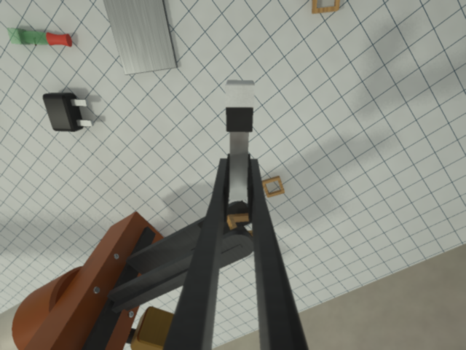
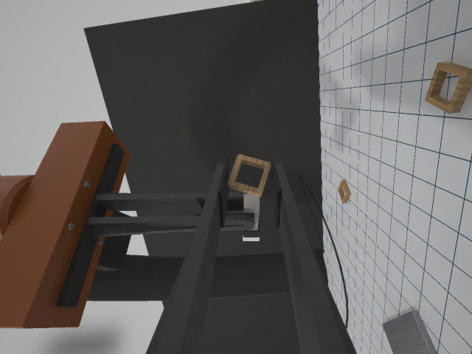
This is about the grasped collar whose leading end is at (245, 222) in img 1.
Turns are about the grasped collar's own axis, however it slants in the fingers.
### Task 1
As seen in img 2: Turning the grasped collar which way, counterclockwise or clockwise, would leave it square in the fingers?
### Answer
Counterclockwise

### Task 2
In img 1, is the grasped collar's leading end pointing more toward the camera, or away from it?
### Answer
Toward

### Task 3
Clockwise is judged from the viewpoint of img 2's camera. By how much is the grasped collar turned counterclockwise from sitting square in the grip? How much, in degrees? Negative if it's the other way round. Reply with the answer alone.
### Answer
-18
